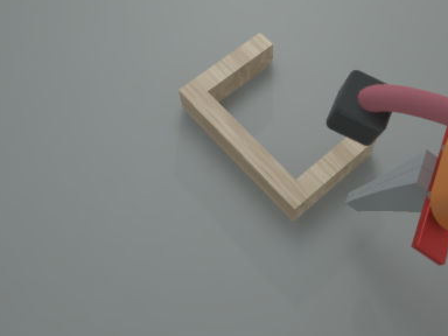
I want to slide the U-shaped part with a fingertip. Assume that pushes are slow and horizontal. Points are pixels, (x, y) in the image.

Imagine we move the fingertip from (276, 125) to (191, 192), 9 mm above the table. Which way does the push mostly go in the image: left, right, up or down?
left

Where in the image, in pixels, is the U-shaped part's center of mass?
(263, 131)

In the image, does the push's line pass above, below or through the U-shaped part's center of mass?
Through it

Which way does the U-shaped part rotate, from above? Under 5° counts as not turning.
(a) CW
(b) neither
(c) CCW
b
